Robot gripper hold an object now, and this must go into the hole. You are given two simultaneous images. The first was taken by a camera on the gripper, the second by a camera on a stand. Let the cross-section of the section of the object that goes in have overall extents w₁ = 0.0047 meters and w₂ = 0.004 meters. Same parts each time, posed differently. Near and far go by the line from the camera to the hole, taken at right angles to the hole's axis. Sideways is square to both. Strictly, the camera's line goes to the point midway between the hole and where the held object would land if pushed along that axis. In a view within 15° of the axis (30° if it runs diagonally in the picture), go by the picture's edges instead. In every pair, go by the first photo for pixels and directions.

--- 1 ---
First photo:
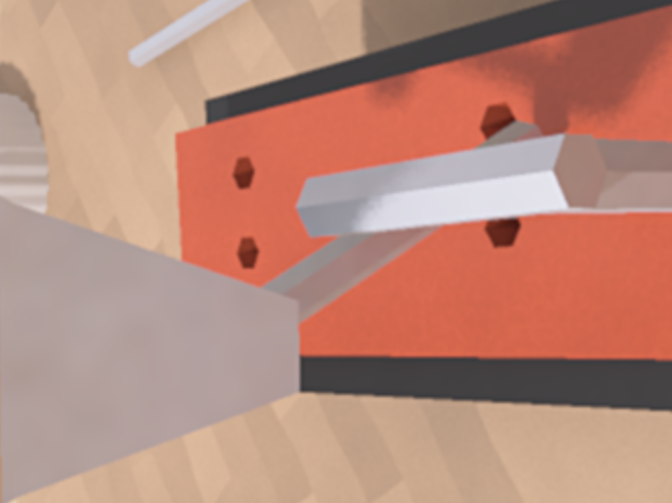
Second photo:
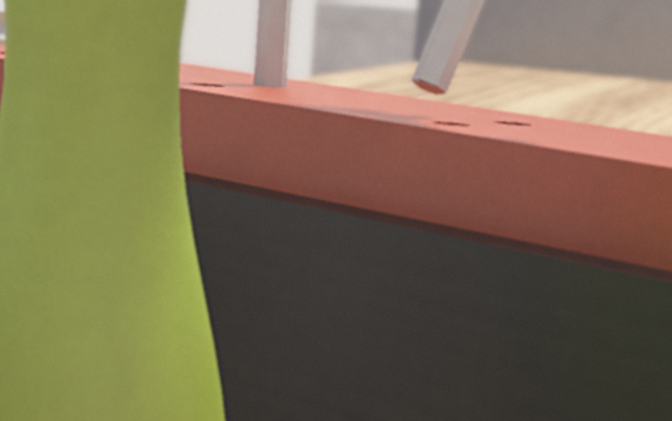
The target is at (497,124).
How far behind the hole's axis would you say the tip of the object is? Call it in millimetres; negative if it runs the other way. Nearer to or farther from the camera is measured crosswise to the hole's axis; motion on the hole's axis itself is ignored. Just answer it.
-7.2

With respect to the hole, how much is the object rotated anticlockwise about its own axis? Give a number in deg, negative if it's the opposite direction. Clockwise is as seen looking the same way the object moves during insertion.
-22

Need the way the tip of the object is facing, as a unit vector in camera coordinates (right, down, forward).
[0.76, -0.47, 0.45]

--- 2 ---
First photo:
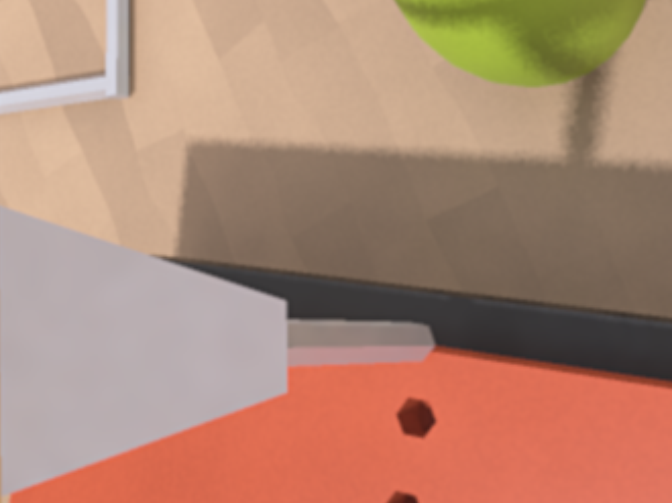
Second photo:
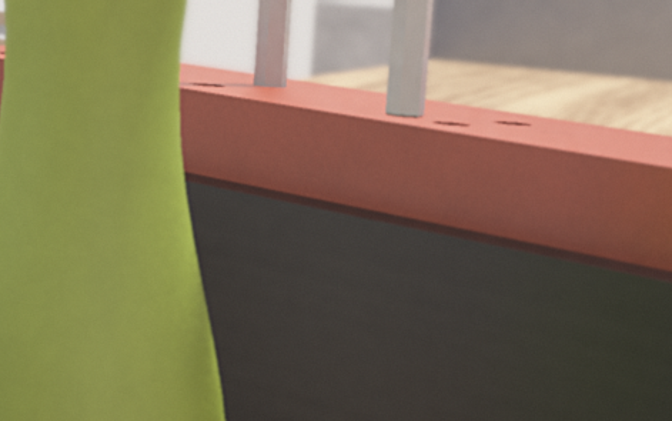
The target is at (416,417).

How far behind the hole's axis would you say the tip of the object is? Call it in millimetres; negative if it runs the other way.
-1.3

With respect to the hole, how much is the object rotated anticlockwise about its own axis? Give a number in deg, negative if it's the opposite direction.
-3

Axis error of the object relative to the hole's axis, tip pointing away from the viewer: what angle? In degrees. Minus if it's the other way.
0

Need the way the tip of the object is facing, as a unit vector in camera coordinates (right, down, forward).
[0.61, 0.00, 0.79]

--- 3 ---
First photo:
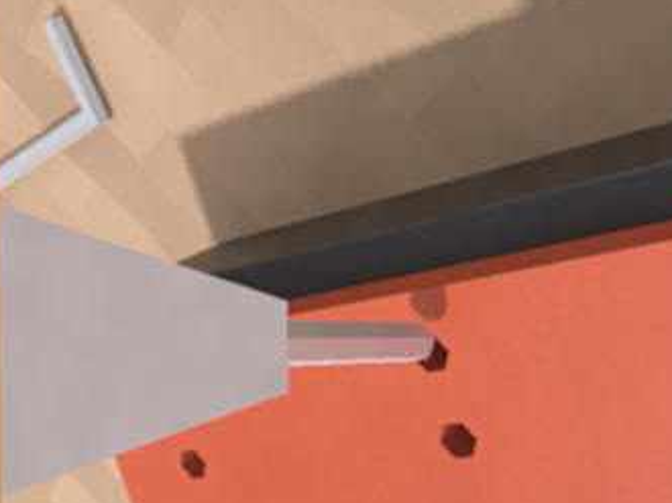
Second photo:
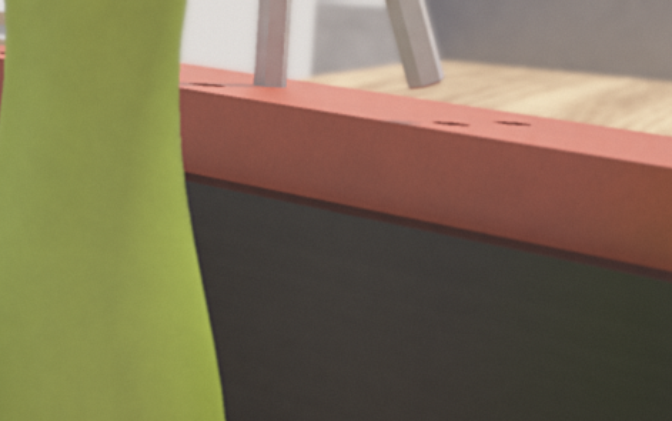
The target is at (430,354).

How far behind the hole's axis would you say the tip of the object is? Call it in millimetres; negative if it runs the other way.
-2.6

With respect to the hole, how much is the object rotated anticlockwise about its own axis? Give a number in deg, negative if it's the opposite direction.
1

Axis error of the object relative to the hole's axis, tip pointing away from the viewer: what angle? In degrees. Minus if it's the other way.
16

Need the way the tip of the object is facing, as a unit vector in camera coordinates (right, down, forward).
[0.61, 0.00, 0.79]
